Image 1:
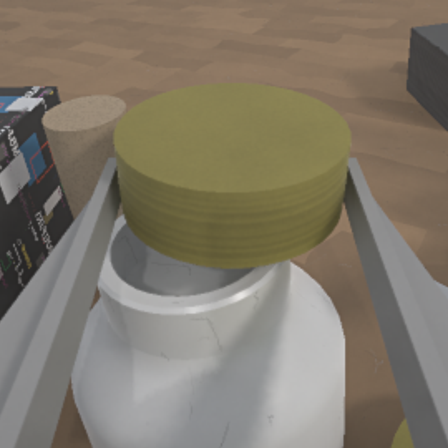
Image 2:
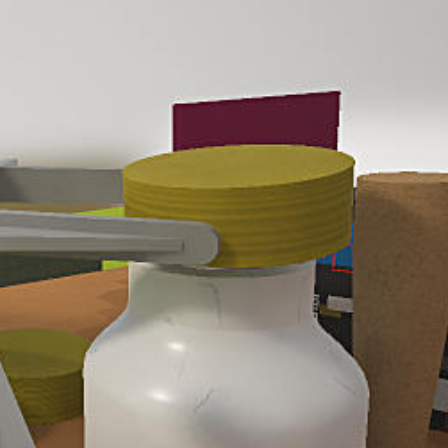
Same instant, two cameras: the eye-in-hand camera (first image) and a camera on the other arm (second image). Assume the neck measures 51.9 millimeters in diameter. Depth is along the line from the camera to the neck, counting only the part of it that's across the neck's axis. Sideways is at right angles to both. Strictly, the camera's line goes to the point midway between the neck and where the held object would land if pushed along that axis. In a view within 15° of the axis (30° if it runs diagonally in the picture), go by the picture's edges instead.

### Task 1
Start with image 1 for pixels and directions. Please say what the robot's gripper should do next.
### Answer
Swing the gripped cap's upper end 5 deg left, pivoting on its leading end. Move the gripped cap 12.5 mm left and 4.9 mm towards the camera. Then push it straight on.
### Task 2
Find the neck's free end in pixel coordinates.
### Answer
(190, 239)
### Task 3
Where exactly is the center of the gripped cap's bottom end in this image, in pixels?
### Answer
(232, 197)
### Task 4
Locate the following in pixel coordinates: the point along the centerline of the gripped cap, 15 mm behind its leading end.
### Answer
(232, 147)
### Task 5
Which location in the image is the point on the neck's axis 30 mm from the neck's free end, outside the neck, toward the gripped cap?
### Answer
(173, 138)
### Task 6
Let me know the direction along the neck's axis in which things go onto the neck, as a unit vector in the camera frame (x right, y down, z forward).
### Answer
[0.09, 0.84, 0.53]
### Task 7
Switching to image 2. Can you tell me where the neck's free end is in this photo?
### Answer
(217, 251)
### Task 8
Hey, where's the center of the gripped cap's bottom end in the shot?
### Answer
(230, 234)
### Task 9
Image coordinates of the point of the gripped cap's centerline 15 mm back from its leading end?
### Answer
(230, 182)
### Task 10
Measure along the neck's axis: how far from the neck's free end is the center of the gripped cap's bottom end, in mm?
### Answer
8.2 mm
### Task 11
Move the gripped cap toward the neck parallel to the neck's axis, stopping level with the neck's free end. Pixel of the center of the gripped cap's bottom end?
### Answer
(230, 262)
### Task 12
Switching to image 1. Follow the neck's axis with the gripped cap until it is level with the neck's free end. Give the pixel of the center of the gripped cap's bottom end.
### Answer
(235, 222)
